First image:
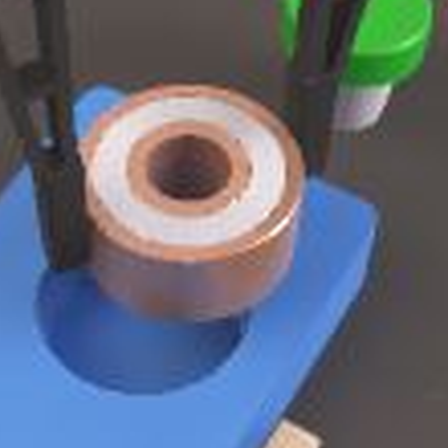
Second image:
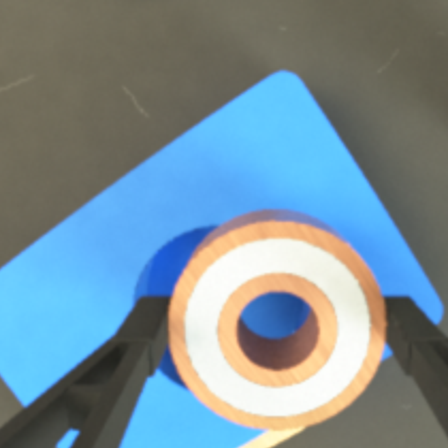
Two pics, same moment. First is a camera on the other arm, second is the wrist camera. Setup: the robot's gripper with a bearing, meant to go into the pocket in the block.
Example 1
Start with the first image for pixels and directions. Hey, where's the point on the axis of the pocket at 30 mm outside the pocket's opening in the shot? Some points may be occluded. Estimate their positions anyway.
(140, 220)

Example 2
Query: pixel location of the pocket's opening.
(143, 301)

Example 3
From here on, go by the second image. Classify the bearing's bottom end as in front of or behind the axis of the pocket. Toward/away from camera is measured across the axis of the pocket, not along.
in front

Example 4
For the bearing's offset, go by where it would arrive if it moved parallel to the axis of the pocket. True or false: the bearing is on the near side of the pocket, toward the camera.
True

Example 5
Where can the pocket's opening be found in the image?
(221, 314)

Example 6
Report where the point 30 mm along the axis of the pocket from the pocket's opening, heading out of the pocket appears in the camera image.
(214, 352)

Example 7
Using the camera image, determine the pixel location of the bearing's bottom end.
(274, 303)

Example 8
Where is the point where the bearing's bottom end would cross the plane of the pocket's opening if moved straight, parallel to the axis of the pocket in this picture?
(273, 293)

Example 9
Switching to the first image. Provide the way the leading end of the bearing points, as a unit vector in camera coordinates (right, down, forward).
[0.00, 0.37, 0.93]

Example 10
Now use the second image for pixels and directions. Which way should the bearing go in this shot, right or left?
It should go left.

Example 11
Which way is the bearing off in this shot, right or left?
It's off to the right.

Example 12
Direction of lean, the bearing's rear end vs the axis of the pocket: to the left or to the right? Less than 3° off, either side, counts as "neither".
neither

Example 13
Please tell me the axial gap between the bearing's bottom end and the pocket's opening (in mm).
11

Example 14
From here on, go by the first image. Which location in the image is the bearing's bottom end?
(187, 232)

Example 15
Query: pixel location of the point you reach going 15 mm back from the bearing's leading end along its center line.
(188, 190)

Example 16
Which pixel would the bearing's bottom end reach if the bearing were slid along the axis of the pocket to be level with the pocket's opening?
(186, 259)

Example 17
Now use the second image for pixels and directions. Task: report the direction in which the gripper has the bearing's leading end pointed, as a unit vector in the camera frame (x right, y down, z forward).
[0.00, -0.22, 0.98]
